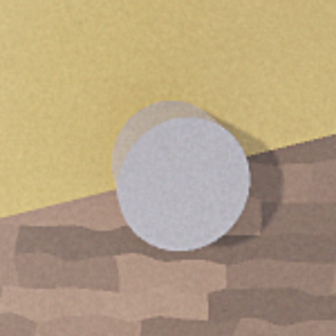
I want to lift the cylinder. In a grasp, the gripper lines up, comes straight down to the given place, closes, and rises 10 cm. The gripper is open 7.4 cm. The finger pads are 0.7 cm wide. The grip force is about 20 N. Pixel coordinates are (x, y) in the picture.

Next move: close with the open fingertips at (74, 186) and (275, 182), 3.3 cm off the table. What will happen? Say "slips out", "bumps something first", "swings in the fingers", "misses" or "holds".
holds
